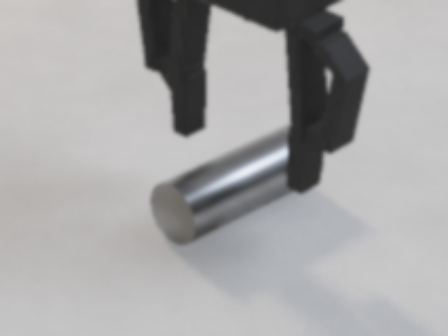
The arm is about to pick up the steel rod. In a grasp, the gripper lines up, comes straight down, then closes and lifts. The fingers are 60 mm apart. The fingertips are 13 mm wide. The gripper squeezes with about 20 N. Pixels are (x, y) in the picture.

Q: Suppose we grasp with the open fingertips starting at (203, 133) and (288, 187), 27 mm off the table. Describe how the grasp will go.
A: It slips out of the fingers as they lift.
